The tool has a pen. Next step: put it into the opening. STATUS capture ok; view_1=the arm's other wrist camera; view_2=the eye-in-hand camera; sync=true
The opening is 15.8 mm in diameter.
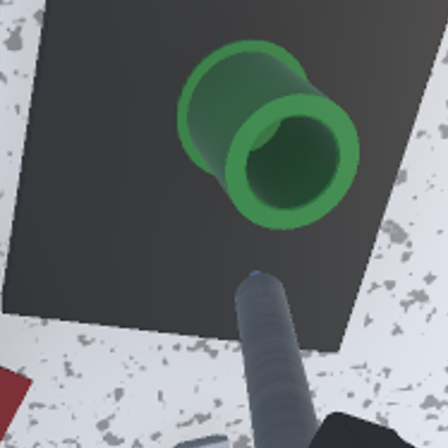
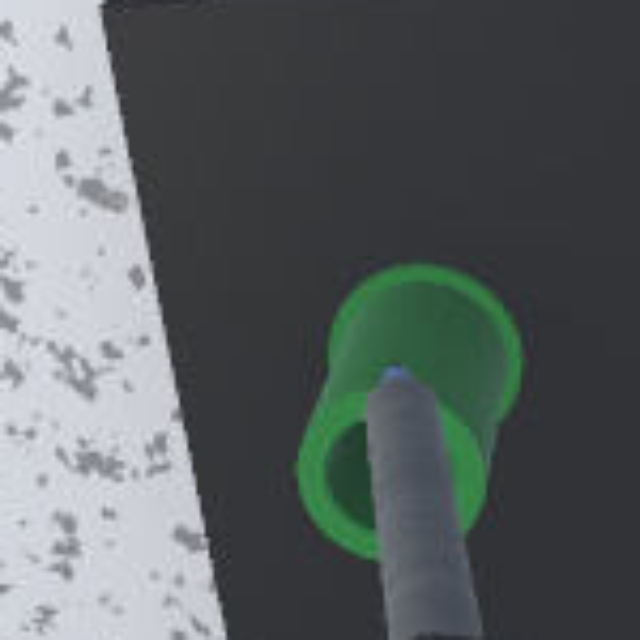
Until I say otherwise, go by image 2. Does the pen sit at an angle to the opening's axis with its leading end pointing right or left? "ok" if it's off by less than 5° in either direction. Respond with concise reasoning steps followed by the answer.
Leading end at [395, 364]
50 mm back along its center line: [423, 553]
If it were straight, that would be at [333, 551]
The difference has a component of 86.0 px right
At about 10.82 px/mm, that's 86.0 / 10.82 = 7.9 mm
Its tail end leans asin(7.9 / 50) = 9° that way, so its leading end points left
=> left
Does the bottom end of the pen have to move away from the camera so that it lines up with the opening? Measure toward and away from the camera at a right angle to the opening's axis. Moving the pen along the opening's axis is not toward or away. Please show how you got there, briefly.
Image 2: leading end at [395, 364], opening at [391, 477]
Image 1: leading end at [255, 271], opening at [292, 163]
Let g be the gap along the axis, d the offset away from image 2's camera, and s the offset to the right in image 2
s ≈ -3.5 mm
In image 2 it looks -12.4 mm out along the axis: 0.41 g + 0.91 d + 0.02 s = -12.4
In image 1 it looks -16.2 mm across the axis (right is positive): 0.98 d - 0.19 s = -16.2
Solving: g = 8.1 mm, d = -17.2 mm
=> yes
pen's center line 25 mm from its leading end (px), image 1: [263, 318]
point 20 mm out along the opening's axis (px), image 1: [322, 196]
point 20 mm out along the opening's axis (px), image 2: [371, 546]
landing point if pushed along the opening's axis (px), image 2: [402, 341]
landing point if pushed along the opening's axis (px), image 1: [245, 256]
